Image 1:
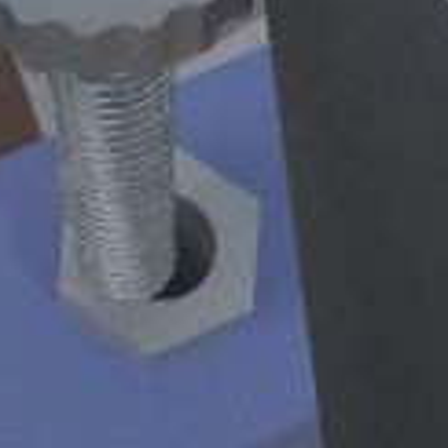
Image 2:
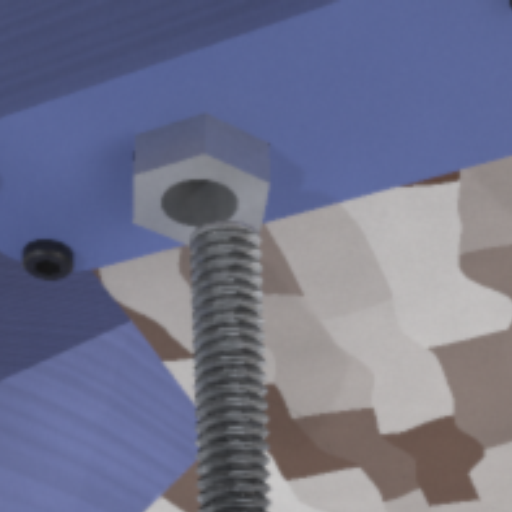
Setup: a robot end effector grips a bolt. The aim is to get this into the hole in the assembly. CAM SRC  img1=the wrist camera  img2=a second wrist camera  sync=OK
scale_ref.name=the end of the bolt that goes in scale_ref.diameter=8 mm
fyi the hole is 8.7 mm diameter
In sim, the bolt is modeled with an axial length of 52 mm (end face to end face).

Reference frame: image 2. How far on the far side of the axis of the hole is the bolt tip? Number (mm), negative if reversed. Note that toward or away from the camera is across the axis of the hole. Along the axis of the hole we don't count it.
-2
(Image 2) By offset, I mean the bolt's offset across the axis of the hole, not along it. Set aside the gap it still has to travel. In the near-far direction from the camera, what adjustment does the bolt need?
Move it farther from the camera.
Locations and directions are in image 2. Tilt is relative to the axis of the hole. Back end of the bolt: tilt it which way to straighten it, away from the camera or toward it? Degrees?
Toward the camera, 8°
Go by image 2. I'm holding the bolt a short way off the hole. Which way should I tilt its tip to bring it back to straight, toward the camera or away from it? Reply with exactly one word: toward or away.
away
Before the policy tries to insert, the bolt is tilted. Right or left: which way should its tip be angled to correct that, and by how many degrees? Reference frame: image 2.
Right, 2 degrees
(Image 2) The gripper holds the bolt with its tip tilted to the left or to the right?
The tip is tilted to the left.
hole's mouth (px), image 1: (160, 245)
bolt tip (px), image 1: (123, 256)
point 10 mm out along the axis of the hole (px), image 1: (163, 209)
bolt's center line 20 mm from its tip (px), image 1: (115, 137)
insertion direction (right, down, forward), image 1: [0.01, 0.41, 0.91]
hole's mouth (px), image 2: (199, 203)
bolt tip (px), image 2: (225, 236)
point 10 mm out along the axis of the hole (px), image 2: (198, 282)
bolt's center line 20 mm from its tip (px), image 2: (231, 413)
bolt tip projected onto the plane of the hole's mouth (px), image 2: (225, 190)
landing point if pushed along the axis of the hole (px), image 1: (122, 276)
